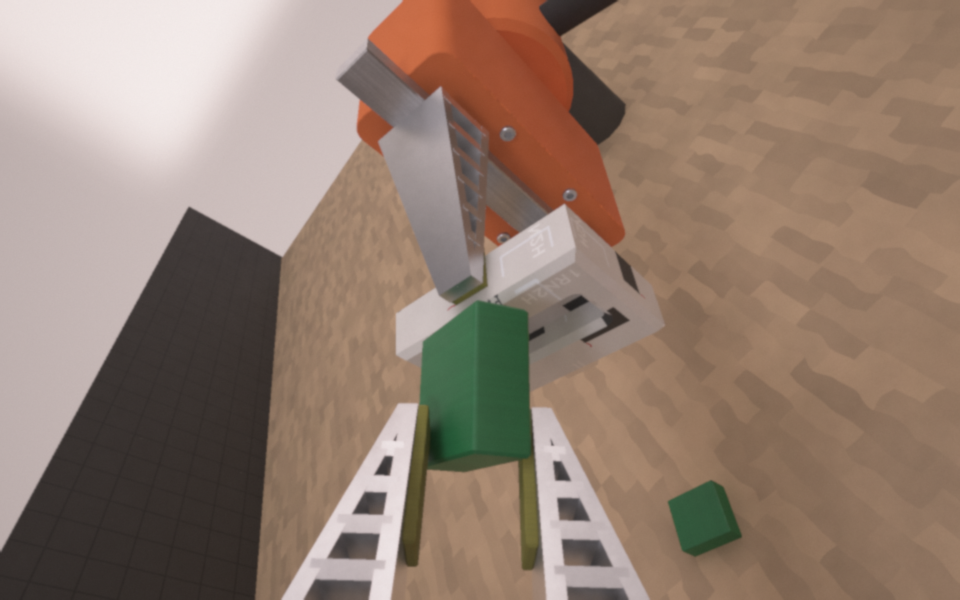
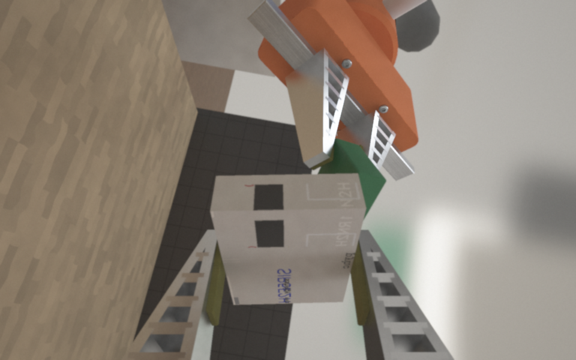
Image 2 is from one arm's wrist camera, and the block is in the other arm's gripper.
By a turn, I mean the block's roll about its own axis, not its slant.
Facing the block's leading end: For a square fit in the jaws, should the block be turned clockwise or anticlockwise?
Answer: clockwise
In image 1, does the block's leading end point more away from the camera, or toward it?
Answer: away
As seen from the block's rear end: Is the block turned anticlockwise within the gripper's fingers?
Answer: no
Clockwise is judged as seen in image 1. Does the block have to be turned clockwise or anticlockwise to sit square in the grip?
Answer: anticlockwise
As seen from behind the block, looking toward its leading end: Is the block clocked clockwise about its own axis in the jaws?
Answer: yes
